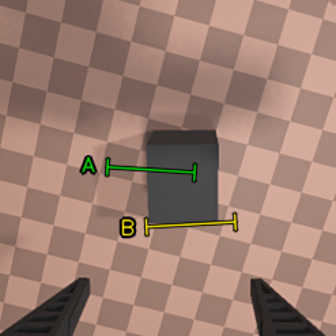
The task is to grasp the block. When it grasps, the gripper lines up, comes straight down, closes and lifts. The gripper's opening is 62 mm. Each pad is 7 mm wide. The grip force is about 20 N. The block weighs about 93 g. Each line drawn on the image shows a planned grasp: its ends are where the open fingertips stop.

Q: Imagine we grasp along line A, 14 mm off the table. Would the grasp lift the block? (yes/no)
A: no
